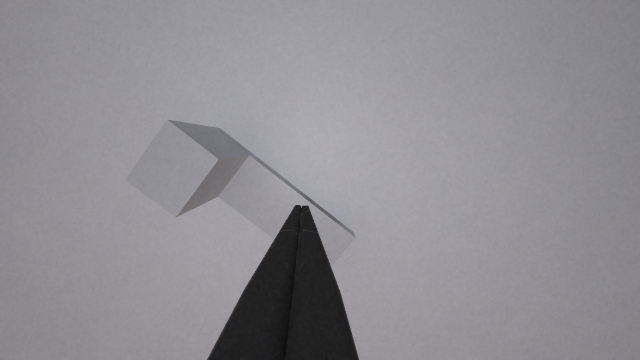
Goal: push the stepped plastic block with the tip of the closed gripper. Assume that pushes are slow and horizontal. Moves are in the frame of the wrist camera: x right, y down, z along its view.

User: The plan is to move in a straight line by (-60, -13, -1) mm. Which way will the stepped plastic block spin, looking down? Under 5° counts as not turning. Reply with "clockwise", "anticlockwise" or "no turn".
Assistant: no turn

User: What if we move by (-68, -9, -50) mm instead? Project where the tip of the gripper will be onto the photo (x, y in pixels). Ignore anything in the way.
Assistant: (83, 208)

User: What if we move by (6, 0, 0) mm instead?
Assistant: (314, 216)

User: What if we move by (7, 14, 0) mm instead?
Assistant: (316, 242)

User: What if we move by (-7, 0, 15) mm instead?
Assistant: (291, 212)
